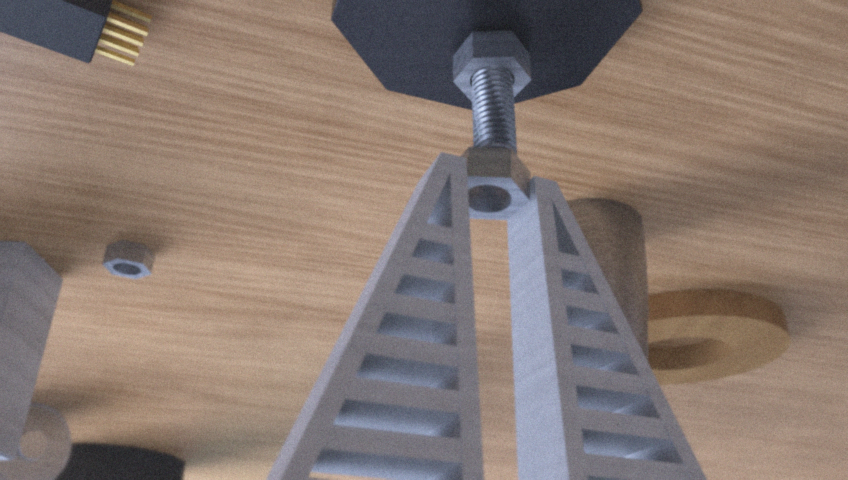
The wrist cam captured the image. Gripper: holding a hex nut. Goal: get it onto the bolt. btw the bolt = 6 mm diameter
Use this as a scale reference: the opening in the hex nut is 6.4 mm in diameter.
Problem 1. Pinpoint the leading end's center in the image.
(489, 168)

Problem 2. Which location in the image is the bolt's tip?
(495, 157)

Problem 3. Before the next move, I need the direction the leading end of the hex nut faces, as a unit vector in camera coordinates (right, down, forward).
[0.09, -0.84, 0.53]

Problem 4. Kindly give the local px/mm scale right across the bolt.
7.5

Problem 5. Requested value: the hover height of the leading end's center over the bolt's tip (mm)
1

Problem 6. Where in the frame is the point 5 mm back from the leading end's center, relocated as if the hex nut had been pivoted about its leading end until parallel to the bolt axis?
(490, 199)

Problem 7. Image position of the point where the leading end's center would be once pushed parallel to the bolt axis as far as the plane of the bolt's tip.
(489, 164)

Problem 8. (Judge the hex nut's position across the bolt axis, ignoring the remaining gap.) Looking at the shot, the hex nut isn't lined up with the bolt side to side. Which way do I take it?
Right

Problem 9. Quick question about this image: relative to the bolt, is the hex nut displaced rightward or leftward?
It's displaced leftward.

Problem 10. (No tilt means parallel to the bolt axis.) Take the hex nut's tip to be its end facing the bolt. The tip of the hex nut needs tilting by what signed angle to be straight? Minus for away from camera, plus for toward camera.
+4°

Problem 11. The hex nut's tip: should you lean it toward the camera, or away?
toward

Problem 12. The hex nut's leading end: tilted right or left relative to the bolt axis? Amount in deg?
4 degrees right

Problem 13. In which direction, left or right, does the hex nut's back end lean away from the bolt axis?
left

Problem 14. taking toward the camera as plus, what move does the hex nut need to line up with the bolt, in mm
+2 mm

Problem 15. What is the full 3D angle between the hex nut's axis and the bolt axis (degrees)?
6
